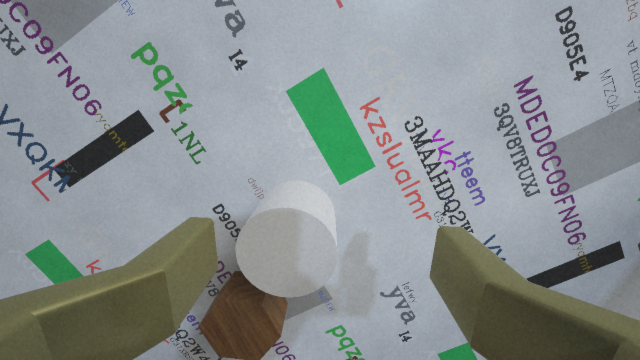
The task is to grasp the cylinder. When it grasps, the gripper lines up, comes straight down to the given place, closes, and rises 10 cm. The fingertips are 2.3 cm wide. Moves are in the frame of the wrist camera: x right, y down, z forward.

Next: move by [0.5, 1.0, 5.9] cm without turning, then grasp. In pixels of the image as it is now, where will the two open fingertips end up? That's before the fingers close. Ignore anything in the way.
[263, 236] and [398, 242]

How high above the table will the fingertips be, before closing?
2.1 cm

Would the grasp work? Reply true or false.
false

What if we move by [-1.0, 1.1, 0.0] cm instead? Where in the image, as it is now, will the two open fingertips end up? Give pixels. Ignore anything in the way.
[190, 274] and [407, 283]

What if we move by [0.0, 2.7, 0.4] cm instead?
[220, 310] and [428, 319]

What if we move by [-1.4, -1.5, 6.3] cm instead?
[234, 195] and [364, 199]

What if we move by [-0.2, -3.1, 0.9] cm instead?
[219, 164] and [417, 170]
